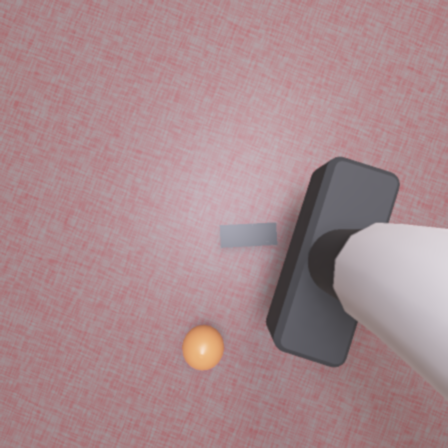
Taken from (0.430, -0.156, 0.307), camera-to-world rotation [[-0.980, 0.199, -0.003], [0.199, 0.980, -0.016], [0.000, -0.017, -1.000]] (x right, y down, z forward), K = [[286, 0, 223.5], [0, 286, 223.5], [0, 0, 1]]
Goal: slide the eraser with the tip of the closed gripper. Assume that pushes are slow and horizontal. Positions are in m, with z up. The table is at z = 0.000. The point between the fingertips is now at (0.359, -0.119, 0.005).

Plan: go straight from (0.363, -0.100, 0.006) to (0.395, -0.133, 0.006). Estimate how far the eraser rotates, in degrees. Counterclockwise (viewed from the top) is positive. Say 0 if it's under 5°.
19
